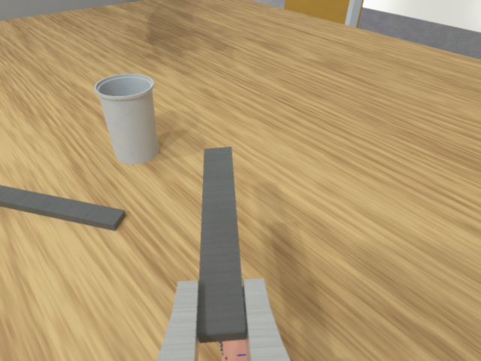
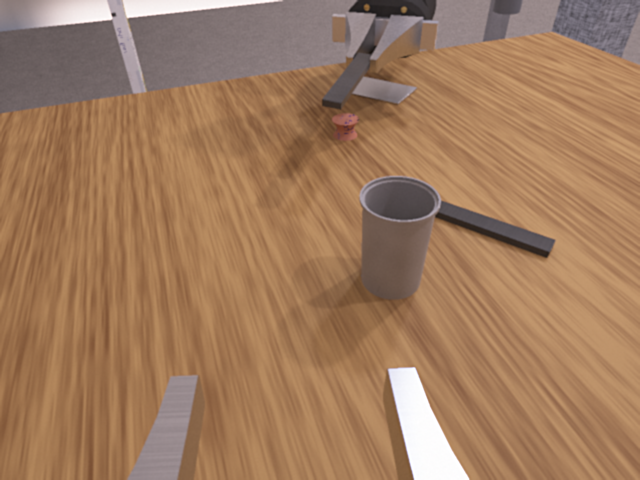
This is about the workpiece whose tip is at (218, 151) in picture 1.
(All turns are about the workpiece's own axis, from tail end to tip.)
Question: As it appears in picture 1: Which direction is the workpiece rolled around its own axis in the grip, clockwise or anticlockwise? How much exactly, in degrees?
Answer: Anticlockwise, 4°
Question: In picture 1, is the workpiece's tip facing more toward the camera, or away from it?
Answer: Away
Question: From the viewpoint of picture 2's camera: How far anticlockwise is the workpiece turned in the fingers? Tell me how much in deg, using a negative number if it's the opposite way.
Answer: -4
